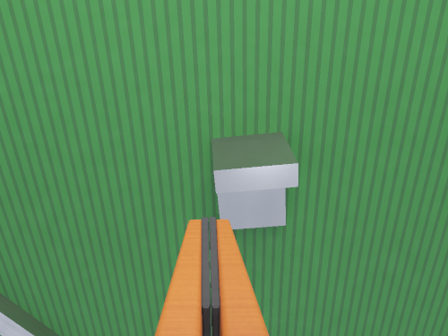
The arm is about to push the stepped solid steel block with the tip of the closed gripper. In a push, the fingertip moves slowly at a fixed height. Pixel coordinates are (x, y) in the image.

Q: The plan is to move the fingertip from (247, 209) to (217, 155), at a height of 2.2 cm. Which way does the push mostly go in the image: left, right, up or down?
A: up

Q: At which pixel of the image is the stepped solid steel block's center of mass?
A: (251, 175)

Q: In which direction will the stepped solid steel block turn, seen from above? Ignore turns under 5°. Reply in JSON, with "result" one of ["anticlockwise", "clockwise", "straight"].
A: {"result": "clockwise"}
